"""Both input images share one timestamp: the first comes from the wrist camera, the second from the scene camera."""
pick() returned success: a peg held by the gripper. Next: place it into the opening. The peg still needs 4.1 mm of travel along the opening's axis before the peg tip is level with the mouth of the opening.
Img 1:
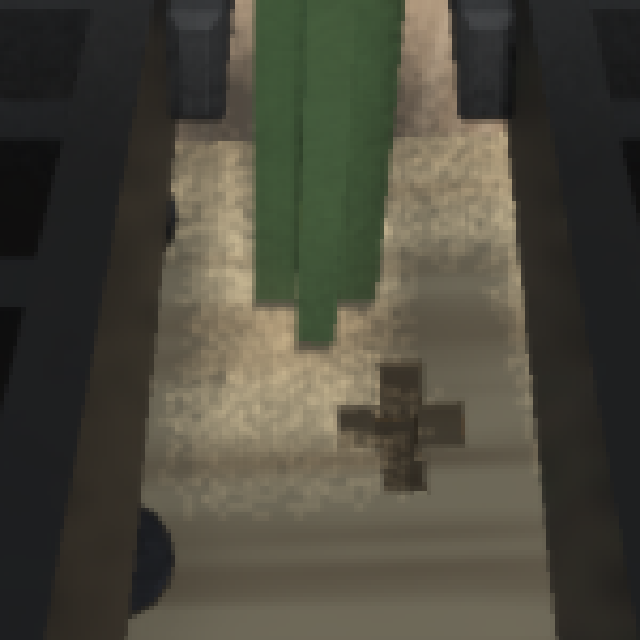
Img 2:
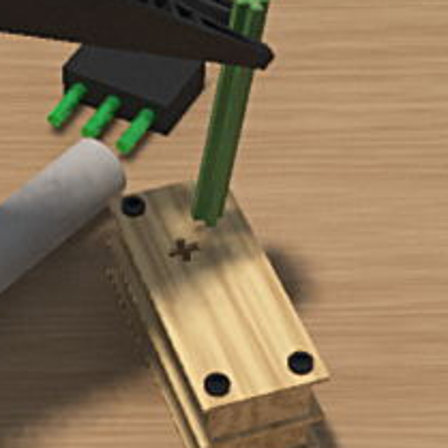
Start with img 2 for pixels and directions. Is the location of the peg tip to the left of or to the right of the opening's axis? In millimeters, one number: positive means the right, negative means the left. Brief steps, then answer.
Lower end at (206, 217), opening at (183, 249)
Gap along the axis ≈ 4.1 mm
Pushed straight in, it lands at (205, 227)
Its miss has a component of 20.9 px to the right
Scale that way ≈ 3.77 px/mm
Offset = 20.9 / 3.77 = 5.5 mm
=> 5.5
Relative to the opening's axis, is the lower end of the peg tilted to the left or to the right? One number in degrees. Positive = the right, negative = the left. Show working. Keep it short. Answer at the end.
Lower end at (206, 217)
50 mm back along its center line: (235, 77)
If it were straight, that would be at (212, 77)
The difference has a component of 22.9 px to the right
At about 4.08 px/mm, that's 22.9 / 4.08 = 5.6 mm
Its top leans asin(5.6 / 50) = 6° that way, so its lower end points to the left
=> -6
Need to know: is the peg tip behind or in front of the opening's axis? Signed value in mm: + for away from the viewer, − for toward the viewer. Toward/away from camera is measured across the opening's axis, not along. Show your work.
Img 2: lower end at (206, 217), opening at (183, 249)
Img 1: lower end at (315, 285), opening at (401, 424)
Let g be the gap along the axis, d the offset away from img 2's camera, and s the offset to the right in img 2
s ≈ 5.5 mm
In img 2 it looks 8.7 mm out along the axis: 0.68 g + 0.73 d - 0.01 s = 8.7
In img 1 it looks -6.6 mm across the axis (right is positive): -0.97 d + 0.24 s = -6.6
Solving: g = 4.1 mm, d = 8.2 mm
=> 8.2
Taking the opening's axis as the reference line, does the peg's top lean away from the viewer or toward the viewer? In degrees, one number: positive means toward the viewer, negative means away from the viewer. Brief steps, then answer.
If it were straight, the peg would be seen about 44° from end-on
It's seen about 45° from end-on
Its top leans 45 - 44 = 1° away from the viewer, so its lower end points toward the viewer
=> -1
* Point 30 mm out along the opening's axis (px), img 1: (413, 296)
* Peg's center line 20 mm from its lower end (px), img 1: (321, 153)
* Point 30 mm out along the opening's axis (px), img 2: (186, 168)
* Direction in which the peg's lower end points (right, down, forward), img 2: [-0.08, 0.72, 0.69]
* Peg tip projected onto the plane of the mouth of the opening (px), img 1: (316, 302)
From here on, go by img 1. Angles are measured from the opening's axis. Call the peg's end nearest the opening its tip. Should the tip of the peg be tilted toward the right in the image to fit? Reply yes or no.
yes
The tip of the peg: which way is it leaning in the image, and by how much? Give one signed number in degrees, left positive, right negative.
2°
